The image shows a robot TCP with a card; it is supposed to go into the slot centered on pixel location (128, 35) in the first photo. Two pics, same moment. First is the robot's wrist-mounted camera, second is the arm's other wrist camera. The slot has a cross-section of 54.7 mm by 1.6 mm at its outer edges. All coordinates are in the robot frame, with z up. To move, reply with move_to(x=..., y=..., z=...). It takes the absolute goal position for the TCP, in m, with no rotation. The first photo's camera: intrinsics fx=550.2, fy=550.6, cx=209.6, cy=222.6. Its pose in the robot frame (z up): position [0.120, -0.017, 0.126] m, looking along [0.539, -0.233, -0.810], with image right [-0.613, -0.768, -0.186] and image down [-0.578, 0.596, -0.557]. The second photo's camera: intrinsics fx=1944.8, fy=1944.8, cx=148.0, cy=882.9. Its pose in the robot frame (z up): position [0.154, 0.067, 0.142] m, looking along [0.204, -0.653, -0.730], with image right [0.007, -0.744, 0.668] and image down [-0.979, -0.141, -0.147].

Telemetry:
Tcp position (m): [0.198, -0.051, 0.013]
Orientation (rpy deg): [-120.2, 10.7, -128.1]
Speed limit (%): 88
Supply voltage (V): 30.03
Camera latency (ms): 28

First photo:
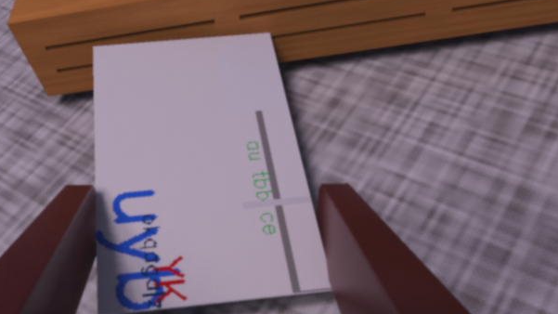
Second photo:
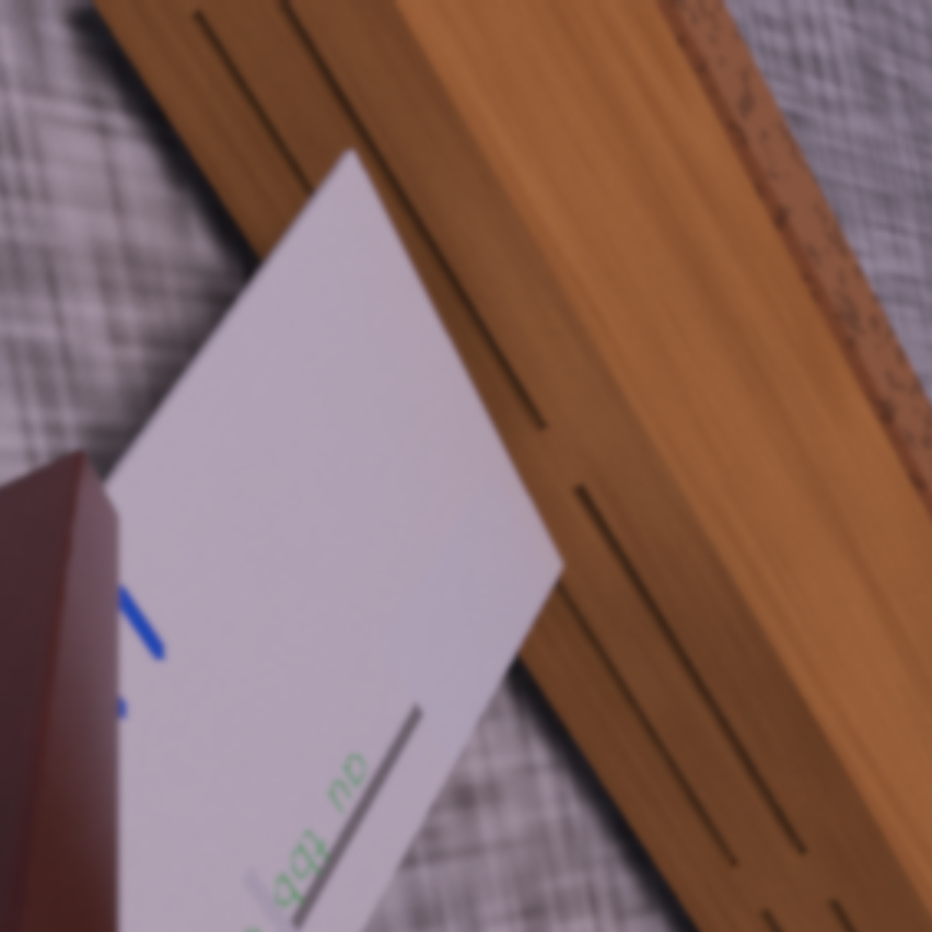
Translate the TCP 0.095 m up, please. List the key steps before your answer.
Now at [0.198, -0.051, 0.013]
Move by [0.000, 0.000, 0.095]
x: 0.198 + 0.000 = 0.198
y: -0.051 + 0.000 = -0.051
z: 0.013 + 0.095 = 0.108
Answer: move_to(x=0.198, y=-0.051, z=0.108)

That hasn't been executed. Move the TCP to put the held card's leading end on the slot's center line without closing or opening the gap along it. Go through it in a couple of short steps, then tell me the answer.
Now at [0.198, -0.051, 0.013]
Move by [0.011, 0.013, 0.002]
x: 0.198 + 0.011 = 0.209
y: -0.051 + 0.013 = -0.038
z: 0.013 + 0.002 = 0.015
Answer: move_to(x=0.209, y=-0.038, z=0.015)
